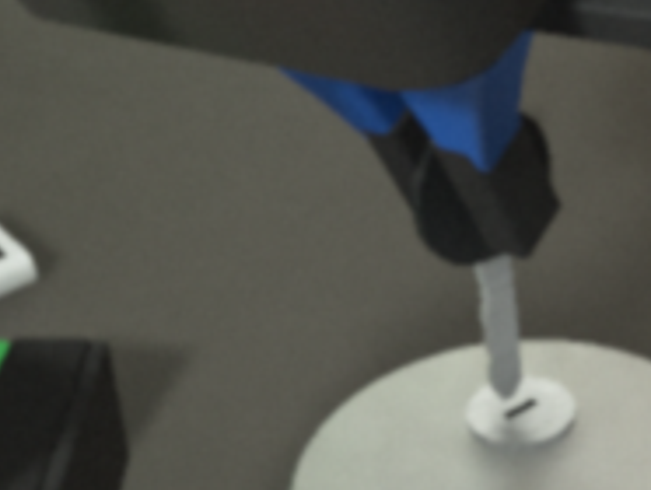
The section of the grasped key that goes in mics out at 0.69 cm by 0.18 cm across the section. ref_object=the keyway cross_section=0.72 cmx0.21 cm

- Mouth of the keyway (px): [520, 408]
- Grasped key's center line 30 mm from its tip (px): [490, 256]
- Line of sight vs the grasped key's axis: 53°
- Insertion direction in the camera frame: [0.12, 0.89, 0.45]
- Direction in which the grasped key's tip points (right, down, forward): [0.12, 0.88, 0.45]
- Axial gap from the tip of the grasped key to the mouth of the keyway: 2.9 mm
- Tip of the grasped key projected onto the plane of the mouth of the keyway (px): [507, 409]
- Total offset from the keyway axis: 2.5 mm
